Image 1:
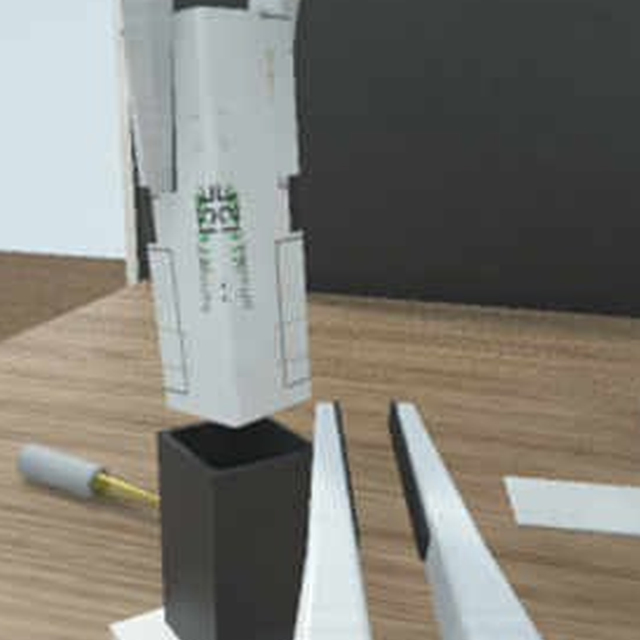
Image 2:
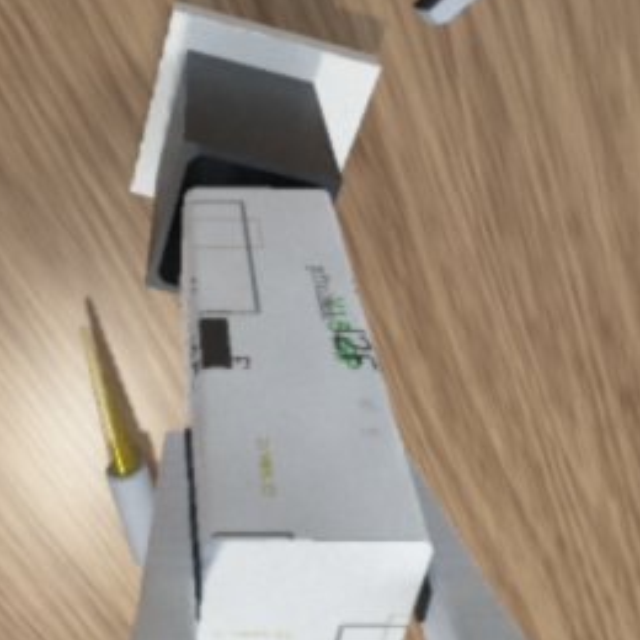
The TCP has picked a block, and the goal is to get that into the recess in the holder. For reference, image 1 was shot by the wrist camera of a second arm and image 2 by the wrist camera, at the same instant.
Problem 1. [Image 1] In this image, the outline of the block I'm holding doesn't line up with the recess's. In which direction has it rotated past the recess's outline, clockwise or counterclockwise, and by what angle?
Counterclockwise, 13.0°.
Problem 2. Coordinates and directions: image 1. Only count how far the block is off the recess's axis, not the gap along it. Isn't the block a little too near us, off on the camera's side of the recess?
Yes
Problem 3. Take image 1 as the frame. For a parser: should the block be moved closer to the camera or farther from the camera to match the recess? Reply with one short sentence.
It should be moved farther from the camera.
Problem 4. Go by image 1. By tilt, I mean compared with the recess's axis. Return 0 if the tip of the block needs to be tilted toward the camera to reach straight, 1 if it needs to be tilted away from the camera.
1
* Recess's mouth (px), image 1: (238, 439)
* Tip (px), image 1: (239, 400)
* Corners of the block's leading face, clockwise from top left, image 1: (164, 406), (241, 378), (314, 395), (236, 427)
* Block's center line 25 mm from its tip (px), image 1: (230, 300)
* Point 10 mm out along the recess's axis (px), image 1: (238, 403)
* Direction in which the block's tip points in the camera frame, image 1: [0.08, 0.93, 0.36]
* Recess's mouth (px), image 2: (239, 236)
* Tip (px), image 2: (252, 253)
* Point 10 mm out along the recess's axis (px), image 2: (241, 259)
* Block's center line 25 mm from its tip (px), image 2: (263, 331)
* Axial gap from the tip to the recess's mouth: 11.7 mm
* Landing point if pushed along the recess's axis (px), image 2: (249, 226)
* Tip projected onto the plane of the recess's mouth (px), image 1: (238, 444)
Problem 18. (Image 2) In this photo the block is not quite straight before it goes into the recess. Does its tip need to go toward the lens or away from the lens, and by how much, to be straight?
Away from the lens, 5.0°
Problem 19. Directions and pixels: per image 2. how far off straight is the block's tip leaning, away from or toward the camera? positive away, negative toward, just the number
-5.0°
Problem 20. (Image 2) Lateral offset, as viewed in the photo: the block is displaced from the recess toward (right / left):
Right
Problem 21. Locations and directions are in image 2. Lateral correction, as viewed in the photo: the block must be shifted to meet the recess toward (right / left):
Left
